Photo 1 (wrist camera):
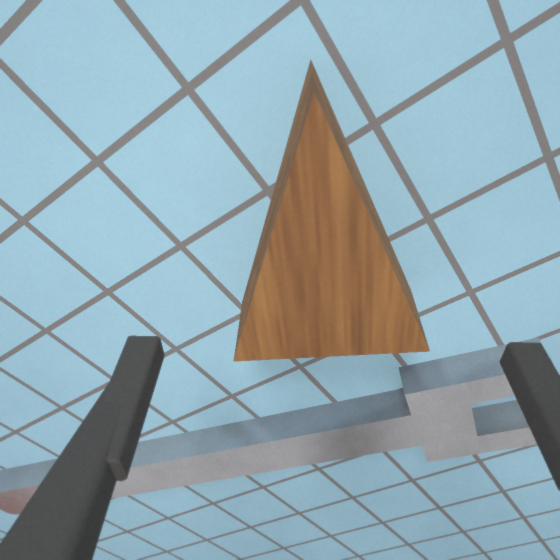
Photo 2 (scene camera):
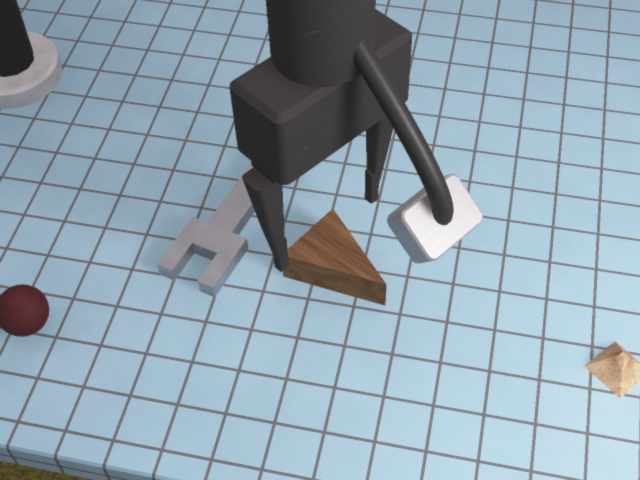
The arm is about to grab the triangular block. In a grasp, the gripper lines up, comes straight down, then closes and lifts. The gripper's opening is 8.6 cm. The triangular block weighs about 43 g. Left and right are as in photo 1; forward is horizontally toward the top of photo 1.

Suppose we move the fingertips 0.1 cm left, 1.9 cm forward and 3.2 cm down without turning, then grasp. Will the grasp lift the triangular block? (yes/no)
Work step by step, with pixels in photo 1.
Open fingertips: (175, 218) and (480, 221)
Their height above the table: 1.5 cm
Way in: clear.
The fingers overlap it by 1.5 cm from their tips.
Width at the pads: 3.2 cm
Once gripped, the pads press on it about 20° from head-on.
Weight: about 43 g
Center of mass: (323, 260), 1.4 cm horizontally from the middle of where it's gripped
The pads can hold that.
Answer: yes

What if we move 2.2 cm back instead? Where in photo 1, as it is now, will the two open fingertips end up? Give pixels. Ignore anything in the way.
(175, 399) and (478, 405)

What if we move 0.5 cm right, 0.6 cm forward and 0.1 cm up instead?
(178, 332) and (532, 338)
